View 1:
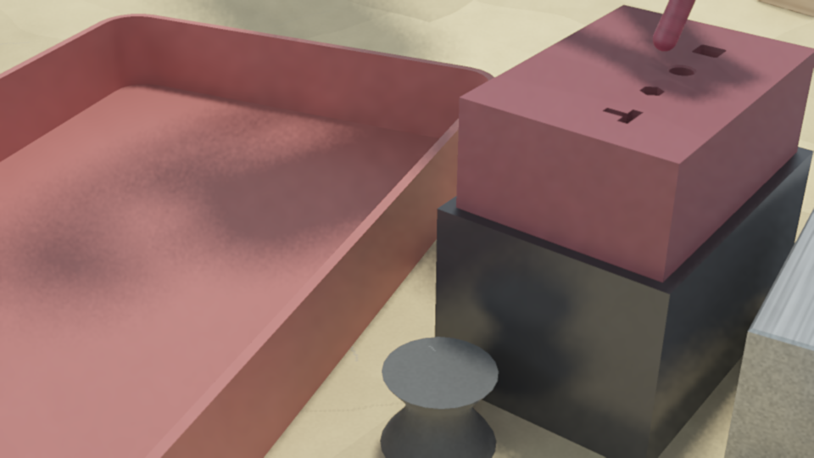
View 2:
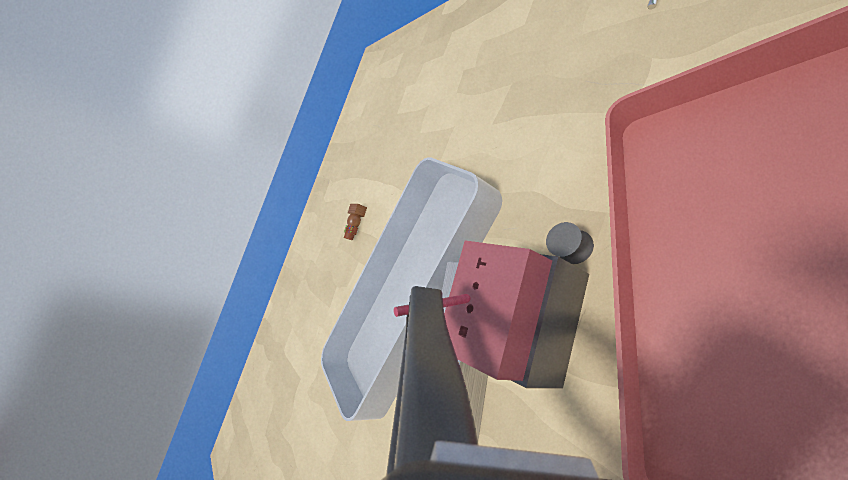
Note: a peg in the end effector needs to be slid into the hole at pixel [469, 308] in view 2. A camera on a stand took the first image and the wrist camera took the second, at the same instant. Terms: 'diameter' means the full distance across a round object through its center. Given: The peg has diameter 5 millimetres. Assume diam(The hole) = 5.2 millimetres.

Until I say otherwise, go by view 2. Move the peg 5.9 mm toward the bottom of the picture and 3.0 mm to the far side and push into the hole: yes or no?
No. Swing the peg's rear end 21° toward the top of the picture and 11° to the near side, pivoting on its tip. Then make that move, and slide it straight in.
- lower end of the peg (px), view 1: (660, 50)
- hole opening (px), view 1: (681, 70)
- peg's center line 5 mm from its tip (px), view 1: (670, 27)
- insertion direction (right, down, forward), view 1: [0.00, 0.86, 0.51]
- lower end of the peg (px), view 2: (469, 297)
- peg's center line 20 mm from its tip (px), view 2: (439, 303)
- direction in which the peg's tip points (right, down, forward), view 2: [0.86, -0.06, 0.50]
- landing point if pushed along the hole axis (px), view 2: (475, 299)
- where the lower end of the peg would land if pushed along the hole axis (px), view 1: (656, 76)
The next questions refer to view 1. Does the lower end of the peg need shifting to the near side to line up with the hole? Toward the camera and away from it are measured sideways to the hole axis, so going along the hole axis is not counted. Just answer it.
no
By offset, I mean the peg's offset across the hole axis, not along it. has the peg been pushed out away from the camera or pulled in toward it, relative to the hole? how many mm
pulled in toward the camera, 4.5 mm
